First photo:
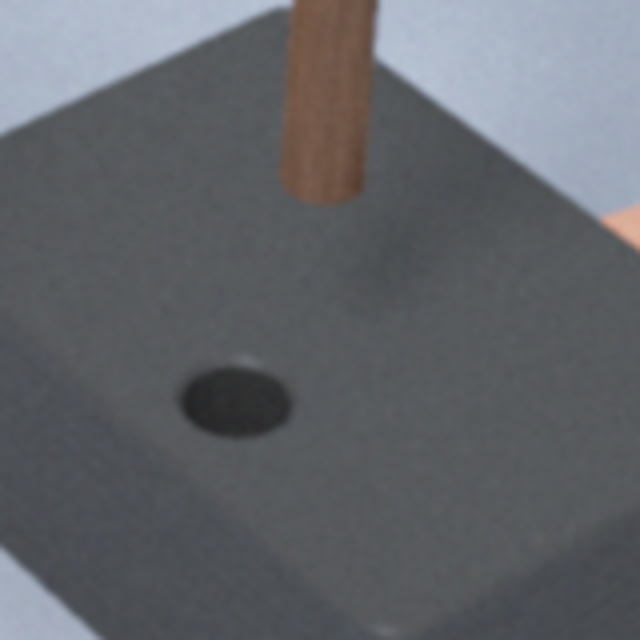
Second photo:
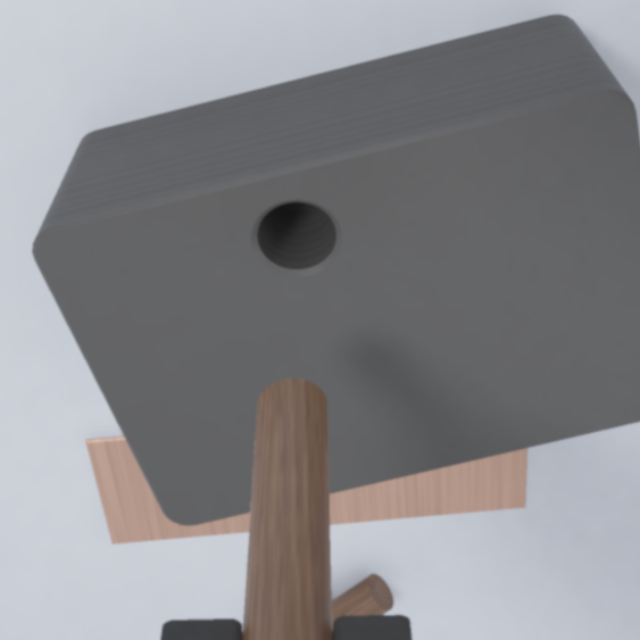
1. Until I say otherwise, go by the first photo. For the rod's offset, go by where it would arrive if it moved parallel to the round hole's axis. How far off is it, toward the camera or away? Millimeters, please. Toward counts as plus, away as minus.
-4.1 mm
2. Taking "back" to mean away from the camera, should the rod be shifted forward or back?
forward
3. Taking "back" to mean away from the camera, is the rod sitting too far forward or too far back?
too far back
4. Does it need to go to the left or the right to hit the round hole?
left
